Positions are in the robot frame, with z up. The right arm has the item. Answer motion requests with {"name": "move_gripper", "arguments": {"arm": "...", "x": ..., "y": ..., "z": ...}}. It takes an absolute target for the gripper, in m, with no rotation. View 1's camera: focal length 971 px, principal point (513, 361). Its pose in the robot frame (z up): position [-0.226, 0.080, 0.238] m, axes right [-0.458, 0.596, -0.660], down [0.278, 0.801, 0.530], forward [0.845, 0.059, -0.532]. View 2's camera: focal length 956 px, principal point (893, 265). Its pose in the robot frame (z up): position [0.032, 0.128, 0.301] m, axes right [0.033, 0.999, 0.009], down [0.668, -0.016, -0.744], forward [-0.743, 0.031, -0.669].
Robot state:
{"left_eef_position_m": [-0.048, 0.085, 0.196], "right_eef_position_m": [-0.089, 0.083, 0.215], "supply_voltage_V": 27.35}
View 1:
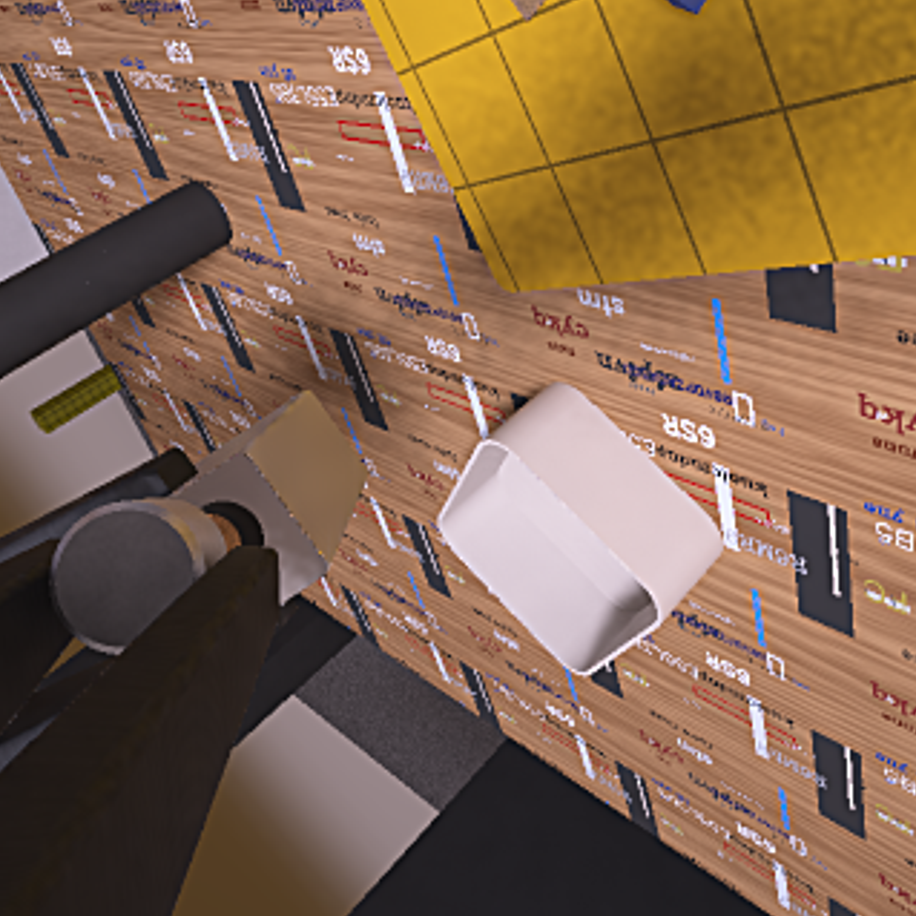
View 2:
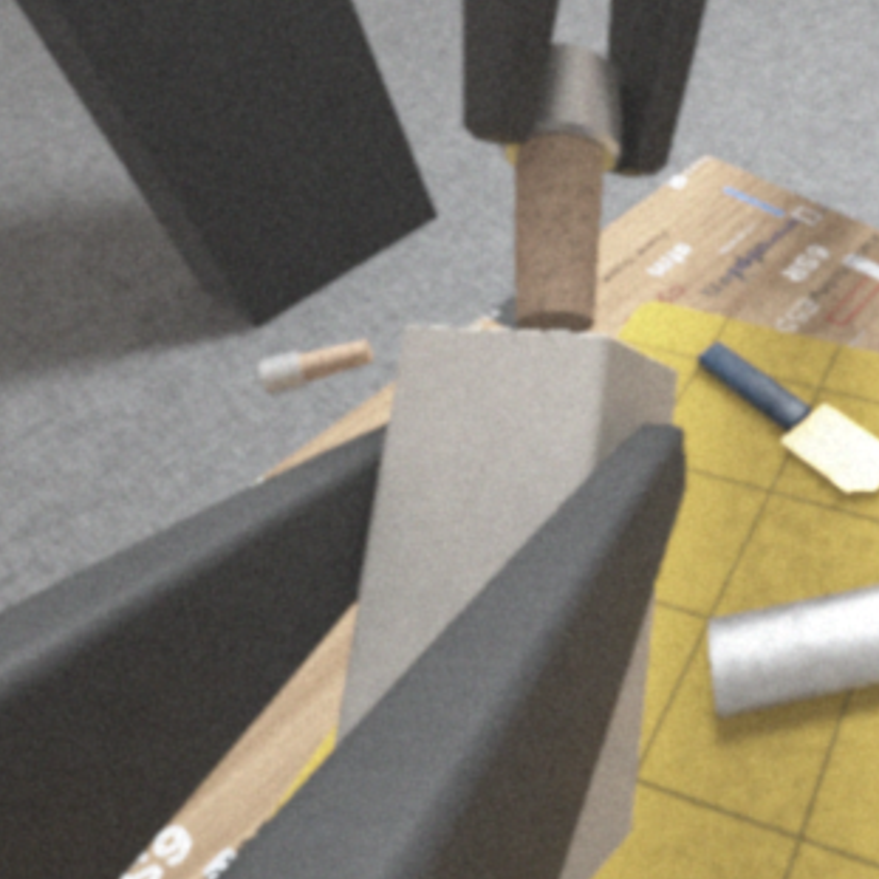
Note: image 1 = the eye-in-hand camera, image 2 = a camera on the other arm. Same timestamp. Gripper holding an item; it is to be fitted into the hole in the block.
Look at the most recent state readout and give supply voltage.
27.35 V
